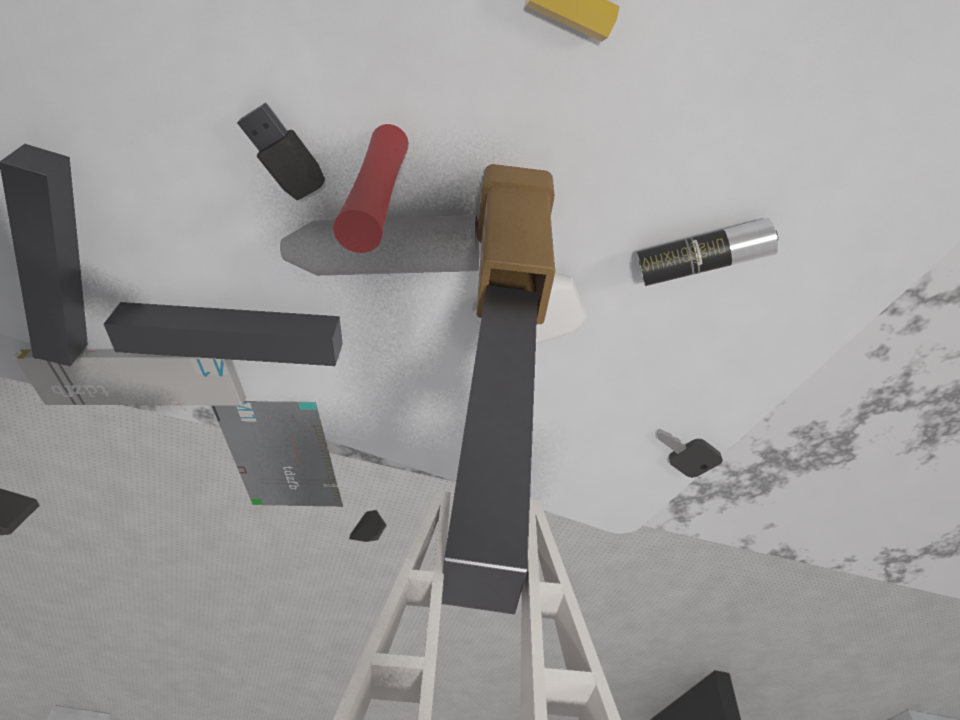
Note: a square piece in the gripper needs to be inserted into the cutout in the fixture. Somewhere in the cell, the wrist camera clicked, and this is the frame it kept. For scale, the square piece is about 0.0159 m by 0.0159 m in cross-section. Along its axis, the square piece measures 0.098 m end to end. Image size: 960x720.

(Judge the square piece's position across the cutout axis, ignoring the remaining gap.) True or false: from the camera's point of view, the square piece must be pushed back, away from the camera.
False
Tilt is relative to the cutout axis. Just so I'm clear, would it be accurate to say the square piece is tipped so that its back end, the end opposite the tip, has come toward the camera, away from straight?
Yes
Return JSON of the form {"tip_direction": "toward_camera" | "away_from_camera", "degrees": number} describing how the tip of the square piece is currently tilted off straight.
{"tip_direction": "away_from_camera", "degrees": 3}
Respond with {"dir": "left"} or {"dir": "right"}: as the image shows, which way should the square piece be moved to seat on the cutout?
{"dir": "right"}
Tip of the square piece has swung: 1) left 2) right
2
